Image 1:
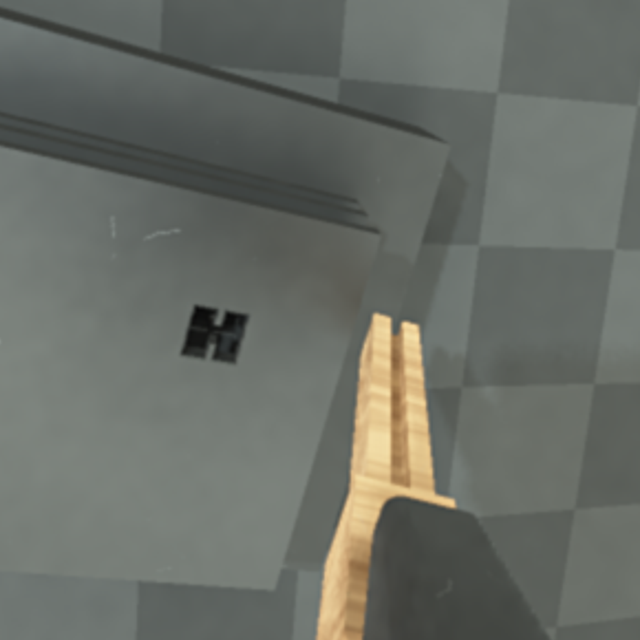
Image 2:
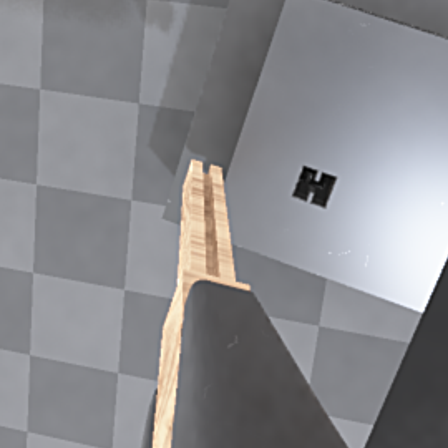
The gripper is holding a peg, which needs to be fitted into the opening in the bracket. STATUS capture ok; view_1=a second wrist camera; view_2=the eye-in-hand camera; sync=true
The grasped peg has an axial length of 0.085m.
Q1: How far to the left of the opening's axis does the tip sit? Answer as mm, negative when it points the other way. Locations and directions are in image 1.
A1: -33
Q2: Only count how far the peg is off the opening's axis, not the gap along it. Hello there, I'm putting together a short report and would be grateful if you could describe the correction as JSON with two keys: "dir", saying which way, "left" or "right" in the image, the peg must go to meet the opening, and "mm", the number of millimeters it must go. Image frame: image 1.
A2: {"dir": "left", "mm": 33}
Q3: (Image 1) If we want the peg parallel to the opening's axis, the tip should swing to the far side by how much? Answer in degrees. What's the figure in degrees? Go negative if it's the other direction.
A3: -3
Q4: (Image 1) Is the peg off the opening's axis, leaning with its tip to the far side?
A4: yes
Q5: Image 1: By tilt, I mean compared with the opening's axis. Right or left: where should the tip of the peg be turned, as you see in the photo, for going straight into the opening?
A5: left
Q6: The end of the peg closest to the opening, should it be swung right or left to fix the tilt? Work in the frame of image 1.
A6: It should be swung left.
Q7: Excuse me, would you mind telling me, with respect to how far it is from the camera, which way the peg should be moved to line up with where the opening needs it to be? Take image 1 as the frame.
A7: Nearer the camera
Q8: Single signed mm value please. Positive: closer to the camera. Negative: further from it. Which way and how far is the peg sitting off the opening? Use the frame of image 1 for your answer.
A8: -9
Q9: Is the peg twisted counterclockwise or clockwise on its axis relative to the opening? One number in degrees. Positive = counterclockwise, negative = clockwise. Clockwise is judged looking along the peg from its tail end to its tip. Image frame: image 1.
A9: -1
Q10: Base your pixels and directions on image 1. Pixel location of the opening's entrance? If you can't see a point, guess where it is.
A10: (215, 335)
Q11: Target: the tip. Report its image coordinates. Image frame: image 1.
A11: (389, 339)
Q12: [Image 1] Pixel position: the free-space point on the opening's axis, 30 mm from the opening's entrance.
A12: (211, 412)
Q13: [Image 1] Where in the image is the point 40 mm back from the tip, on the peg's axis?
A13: (389, 446)
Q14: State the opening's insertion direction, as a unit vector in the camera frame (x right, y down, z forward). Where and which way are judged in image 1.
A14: [-0.27, -0.20, 0.94]
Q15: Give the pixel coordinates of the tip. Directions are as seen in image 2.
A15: (202, 176)
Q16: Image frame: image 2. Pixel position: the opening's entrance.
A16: (314, 187)
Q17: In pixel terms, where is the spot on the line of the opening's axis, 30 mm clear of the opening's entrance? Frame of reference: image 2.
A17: (318, 237)
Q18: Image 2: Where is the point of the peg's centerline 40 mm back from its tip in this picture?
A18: (204, 249)
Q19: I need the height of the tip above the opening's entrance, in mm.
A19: 4 mm
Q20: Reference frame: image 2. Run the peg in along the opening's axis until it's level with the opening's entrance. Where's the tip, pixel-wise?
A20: (204, 171)
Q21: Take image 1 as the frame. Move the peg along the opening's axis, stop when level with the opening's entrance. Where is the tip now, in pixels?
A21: (386, 331)
